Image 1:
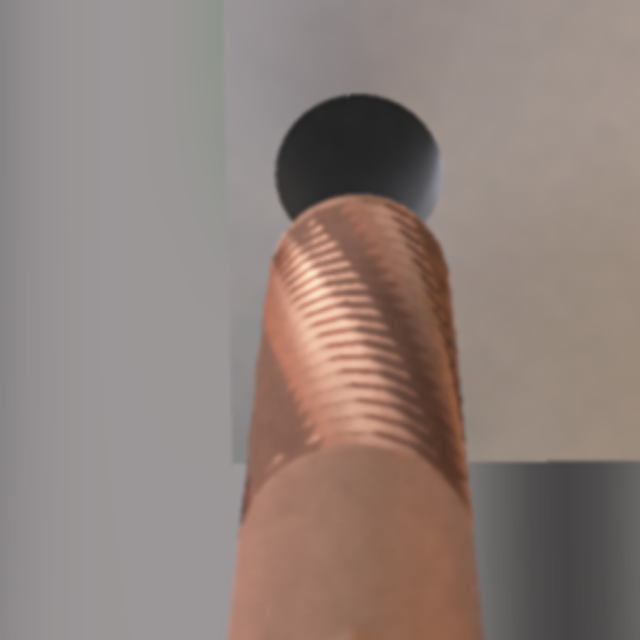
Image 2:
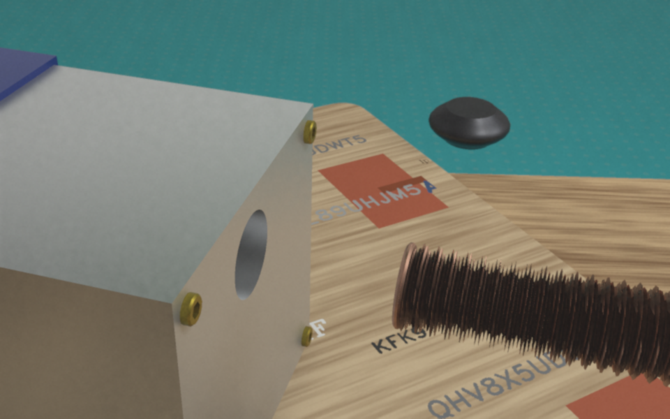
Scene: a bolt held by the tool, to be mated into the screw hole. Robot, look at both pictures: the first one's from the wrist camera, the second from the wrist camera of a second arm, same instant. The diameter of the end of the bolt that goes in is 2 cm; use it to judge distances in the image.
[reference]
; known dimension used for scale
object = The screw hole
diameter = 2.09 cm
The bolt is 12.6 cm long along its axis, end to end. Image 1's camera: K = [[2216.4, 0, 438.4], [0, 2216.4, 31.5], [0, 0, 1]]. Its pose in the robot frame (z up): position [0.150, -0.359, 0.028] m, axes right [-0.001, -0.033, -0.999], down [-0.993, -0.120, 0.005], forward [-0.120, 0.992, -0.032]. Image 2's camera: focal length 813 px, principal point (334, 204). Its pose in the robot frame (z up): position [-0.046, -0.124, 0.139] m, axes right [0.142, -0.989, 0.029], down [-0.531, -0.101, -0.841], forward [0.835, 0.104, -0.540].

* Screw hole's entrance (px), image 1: (358, 174)
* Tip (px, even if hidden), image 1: (358, 276)
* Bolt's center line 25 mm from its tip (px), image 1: (357, 367)
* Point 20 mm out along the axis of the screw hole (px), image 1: (358, 228)
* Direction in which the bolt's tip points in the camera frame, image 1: [-0.03, -0.25, 0.97]
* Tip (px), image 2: (401, 284)
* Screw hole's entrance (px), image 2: (251, 254)
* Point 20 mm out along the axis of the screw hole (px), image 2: (336, 271)
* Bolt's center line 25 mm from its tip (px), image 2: (516, 307)
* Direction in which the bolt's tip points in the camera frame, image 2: [-0.96, -0.17, 0.22]
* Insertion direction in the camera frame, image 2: [-0.96, -0.17, 0.21]
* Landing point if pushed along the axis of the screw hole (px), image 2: (251, 255)
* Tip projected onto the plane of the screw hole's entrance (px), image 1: (359, 176)

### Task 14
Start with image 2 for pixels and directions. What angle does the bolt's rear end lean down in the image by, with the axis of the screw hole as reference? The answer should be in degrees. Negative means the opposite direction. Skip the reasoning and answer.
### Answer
0

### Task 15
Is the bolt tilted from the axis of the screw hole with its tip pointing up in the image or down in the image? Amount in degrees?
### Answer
0 deg

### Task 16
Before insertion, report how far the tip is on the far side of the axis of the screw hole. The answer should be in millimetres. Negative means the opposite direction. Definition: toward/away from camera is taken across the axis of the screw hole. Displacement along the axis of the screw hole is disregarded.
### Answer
-0.2

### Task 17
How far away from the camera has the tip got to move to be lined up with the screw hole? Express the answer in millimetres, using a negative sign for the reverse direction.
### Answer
0.2
